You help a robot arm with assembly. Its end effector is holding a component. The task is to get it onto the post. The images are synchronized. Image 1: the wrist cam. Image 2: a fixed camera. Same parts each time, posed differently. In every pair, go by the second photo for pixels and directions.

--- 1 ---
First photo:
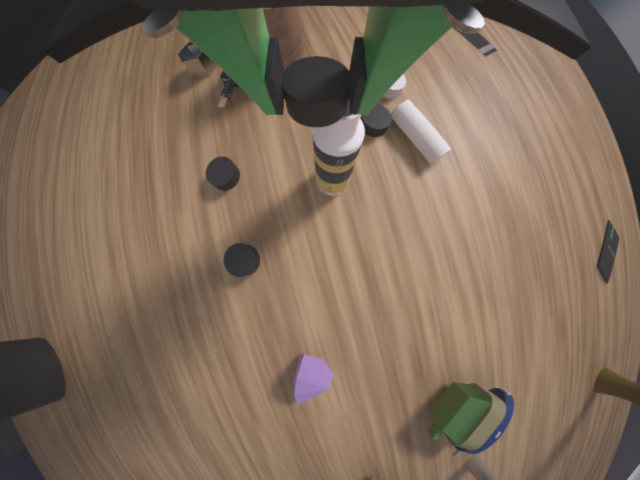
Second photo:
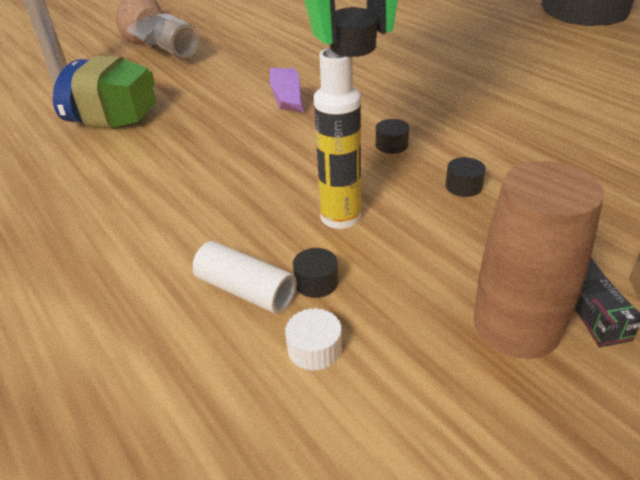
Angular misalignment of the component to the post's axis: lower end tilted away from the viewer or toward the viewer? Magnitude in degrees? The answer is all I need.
5 degrees away
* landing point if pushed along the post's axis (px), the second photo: (352, 48)

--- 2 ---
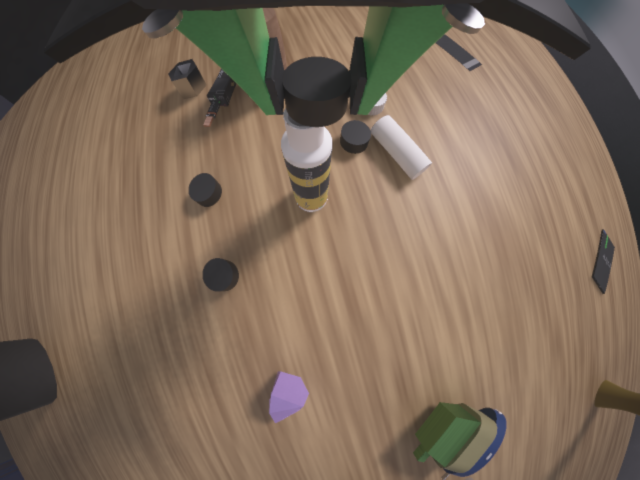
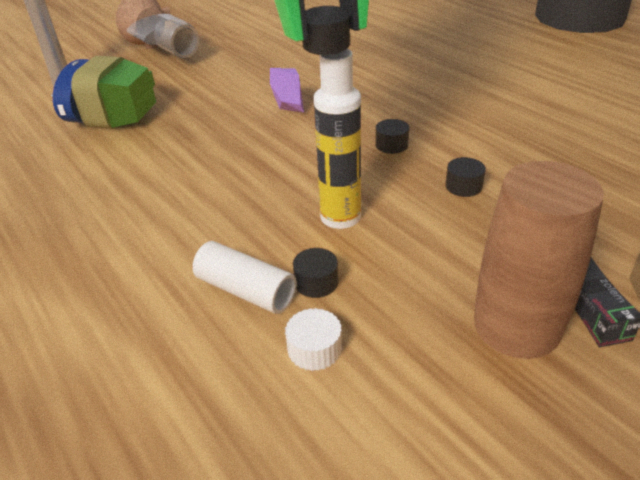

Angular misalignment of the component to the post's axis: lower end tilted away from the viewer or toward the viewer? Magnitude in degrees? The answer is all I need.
2 degrees away
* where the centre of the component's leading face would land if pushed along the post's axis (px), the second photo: (326, 55)

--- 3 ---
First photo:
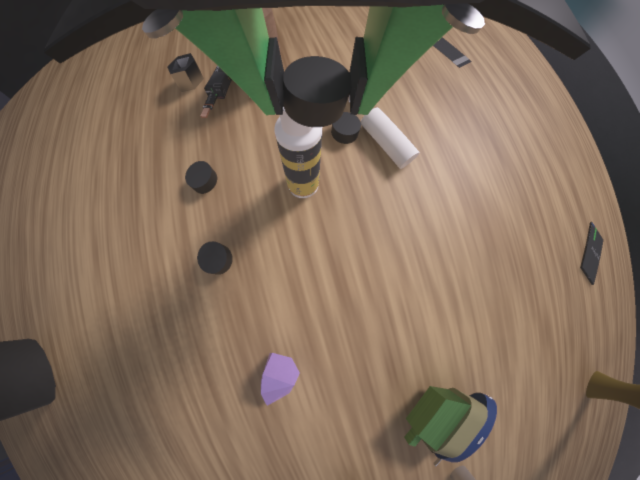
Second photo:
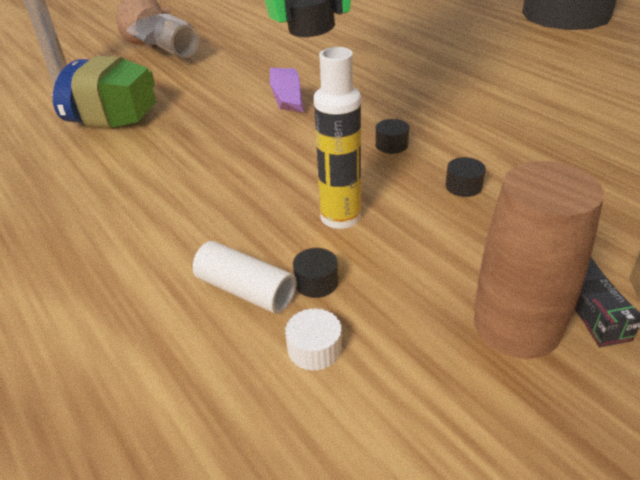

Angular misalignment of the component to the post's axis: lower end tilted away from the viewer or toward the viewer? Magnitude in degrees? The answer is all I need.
1 degree away
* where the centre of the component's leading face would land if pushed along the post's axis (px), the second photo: (313, 48)

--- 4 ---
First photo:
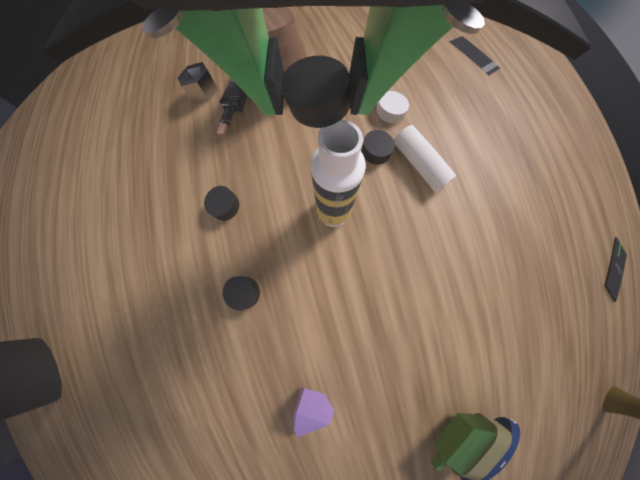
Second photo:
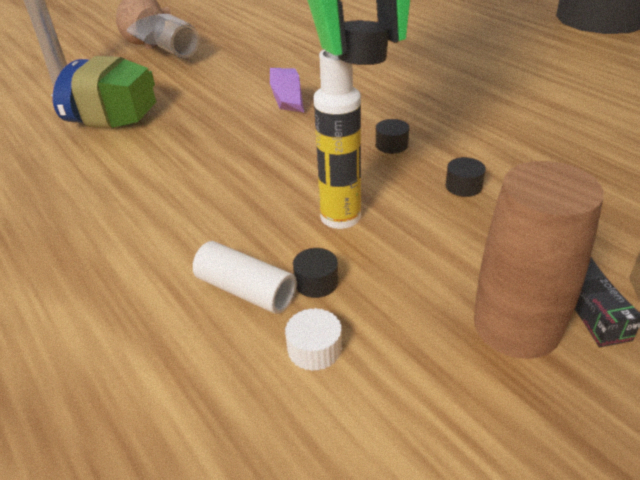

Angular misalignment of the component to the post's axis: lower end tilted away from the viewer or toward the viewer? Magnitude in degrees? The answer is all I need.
7 degrees toward
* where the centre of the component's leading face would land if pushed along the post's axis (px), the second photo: (362, 61)

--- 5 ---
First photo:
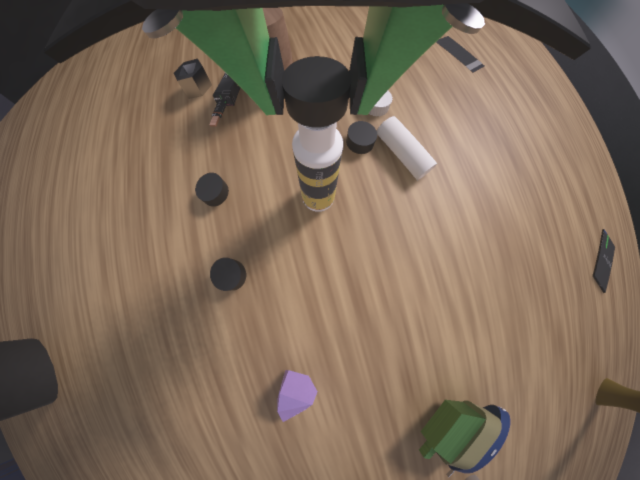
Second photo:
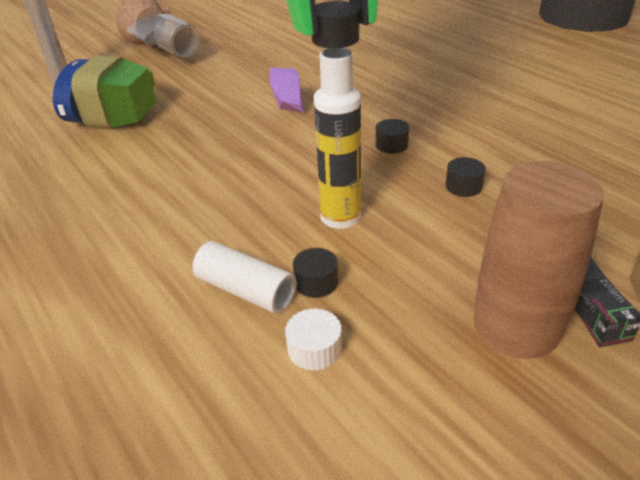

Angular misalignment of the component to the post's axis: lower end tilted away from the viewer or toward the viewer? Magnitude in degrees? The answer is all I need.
0 degrees
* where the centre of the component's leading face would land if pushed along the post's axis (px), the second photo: (336, 53)

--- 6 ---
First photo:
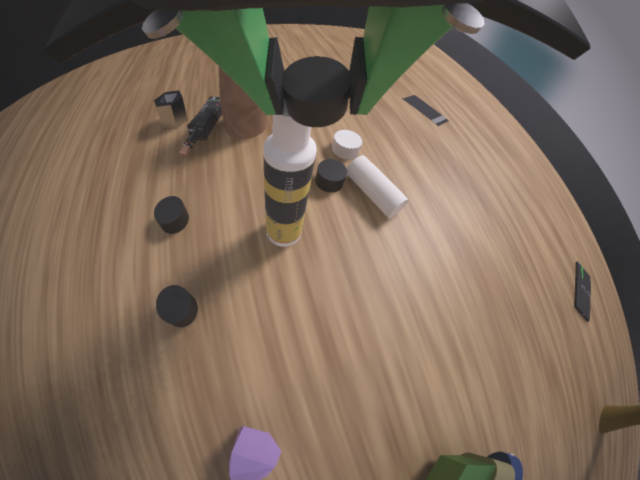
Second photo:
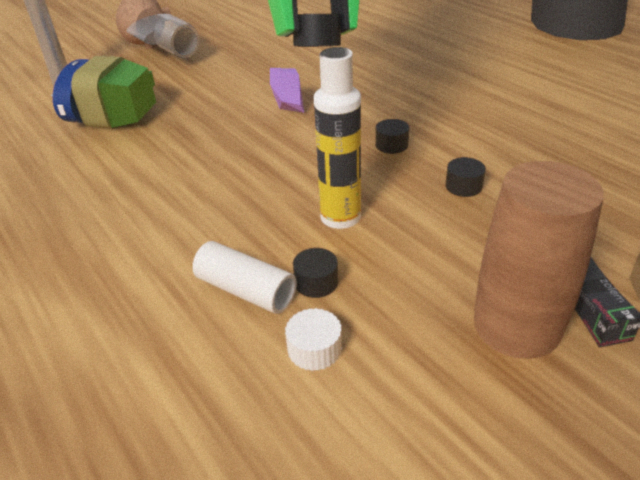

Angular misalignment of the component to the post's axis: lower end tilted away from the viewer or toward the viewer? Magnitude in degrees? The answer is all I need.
20 degrees toward
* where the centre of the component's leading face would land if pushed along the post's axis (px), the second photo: (317, 53)
